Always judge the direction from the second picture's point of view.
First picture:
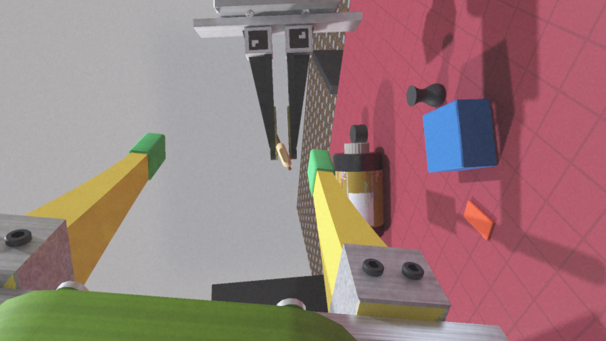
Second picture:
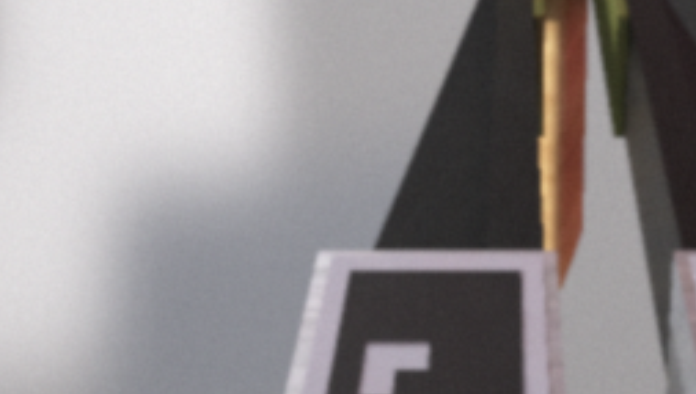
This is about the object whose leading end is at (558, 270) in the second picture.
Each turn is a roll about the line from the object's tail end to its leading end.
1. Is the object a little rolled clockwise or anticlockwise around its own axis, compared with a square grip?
clockwise
